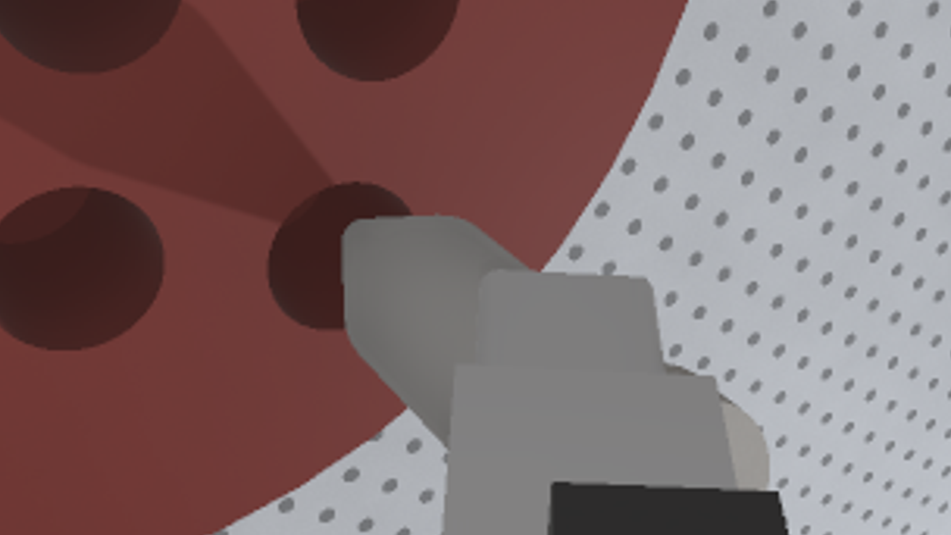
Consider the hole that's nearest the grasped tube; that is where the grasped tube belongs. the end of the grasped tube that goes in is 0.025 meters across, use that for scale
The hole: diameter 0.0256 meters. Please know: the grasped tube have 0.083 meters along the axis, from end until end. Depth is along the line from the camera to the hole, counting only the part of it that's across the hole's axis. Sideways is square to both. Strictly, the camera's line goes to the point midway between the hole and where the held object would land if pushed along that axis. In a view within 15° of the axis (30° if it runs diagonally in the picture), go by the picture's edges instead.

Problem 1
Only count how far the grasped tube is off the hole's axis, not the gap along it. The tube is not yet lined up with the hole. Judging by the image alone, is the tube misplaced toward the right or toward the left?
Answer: Toward the right
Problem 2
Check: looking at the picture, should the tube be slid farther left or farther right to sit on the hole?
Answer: Farther left
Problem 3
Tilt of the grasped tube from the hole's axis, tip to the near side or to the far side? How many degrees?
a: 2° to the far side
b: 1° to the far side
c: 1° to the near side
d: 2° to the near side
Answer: a
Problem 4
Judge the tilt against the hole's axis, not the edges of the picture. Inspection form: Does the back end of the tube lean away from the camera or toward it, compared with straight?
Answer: The back end leans 2° toward the camera.
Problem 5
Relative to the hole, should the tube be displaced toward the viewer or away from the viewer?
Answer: Away from the viewer
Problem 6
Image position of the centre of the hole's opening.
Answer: (345,258)
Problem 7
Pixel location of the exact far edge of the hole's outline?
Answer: (390,305)
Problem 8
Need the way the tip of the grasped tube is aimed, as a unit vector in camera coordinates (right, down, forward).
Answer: [-0.52, -0.47, 0.71]
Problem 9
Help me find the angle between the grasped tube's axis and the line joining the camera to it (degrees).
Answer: 33°
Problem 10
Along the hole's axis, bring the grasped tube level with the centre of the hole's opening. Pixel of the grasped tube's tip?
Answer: (355,231)
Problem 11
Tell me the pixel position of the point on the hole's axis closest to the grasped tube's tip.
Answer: (351,264)
